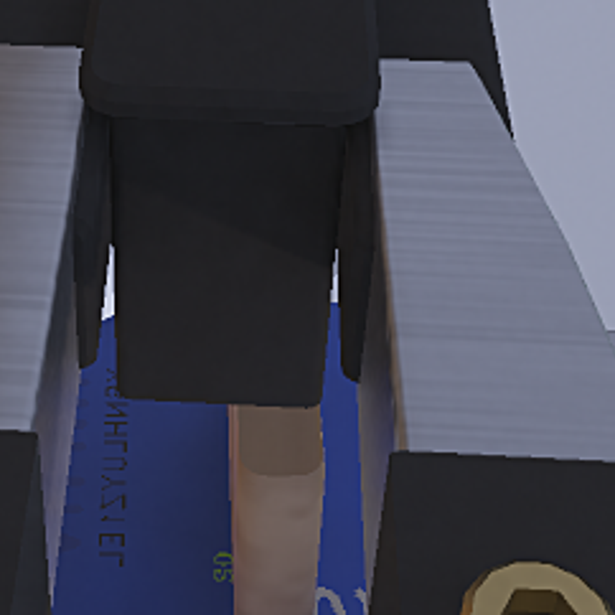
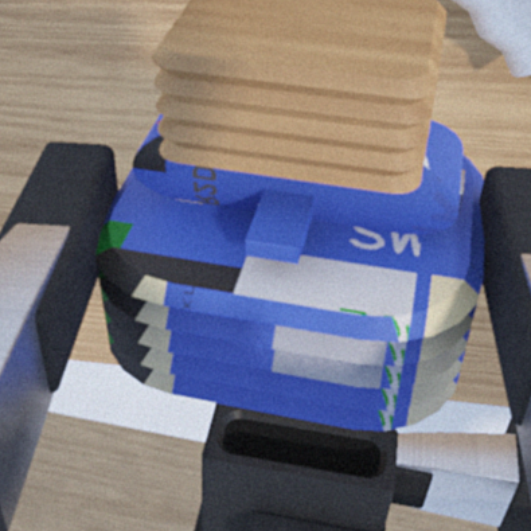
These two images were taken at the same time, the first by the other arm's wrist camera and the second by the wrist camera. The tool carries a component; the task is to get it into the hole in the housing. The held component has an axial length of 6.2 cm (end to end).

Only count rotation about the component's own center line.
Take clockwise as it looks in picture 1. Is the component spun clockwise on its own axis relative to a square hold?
No
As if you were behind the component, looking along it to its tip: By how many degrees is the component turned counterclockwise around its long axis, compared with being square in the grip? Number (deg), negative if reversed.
-9
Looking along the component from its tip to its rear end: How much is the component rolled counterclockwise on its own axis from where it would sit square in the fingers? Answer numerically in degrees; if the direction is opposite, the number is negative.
9
